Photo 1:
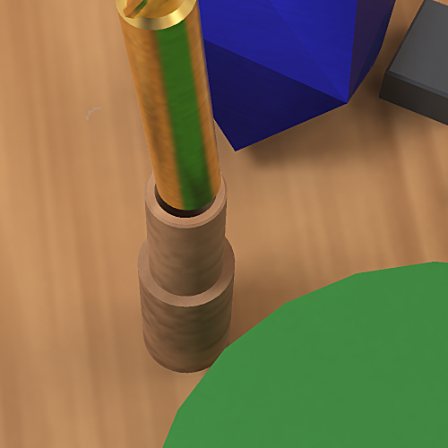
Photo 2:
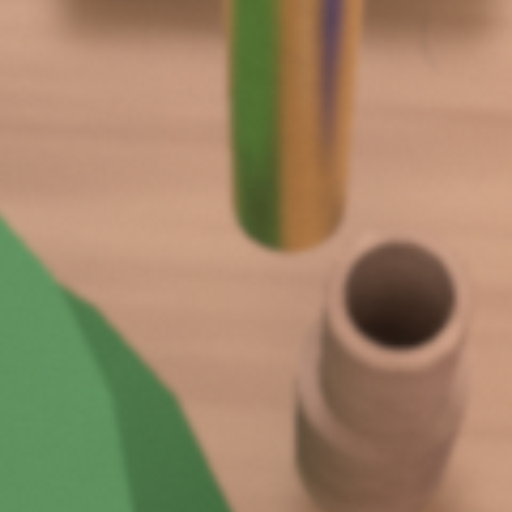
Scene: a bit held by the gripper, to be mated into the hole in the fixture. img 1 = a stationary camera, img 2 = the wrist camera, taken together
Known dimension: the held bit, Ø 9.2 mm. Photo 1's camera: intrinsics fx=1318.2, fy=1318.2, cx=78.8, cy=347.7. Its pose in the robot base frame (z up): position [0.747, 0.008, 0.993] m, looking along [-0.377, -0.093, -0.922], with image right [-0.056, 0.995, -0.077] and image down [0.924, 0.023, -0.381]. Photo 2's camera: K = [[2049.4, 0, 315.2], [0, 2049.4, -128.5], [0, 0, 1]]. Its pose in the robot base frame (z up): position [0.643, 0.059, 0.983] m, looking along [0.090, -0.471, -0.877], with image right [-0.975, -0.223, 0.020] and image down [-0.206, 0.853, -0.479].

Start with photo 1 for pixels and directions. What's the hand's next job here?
Tilt the bit's top 4.8° right, pivoting on its bottom. Shift the bit 1 mm left and 10 mm farther from the camera. Then guide it straight in.
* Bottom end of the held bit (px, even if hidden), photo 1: (189, 184)
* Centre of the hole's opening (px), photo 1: (185, 190)
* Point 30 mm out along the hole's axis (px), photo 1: (185, 82)
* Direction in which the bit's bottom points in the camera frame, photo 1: [0.16, 0.36, 0.92]
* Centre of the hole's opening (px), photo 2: (399, 295)
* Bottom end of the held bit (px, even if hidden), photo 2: (289, 203)
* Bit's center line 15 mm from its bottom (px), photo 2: (290, 118)
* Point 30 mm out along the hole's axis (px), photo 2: (422, 175)
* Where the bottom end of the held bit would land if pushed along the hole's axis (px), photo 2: (287, 278)
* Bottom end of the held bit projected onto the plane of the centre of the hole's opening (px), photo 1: (189, 246)

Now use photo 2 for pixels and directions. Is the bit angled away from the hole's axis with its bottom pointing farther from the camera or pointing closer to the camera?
Closer
